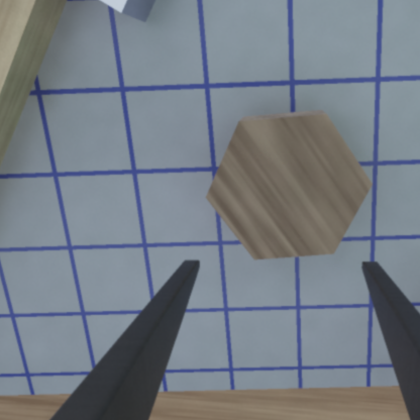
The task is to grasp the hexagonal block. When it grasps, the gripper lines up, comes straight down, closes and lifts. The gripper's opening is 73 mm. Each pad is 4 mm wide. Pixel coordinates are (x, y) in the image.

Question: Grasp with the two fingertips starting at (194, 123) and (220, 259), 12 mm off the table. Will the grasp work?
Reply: No.
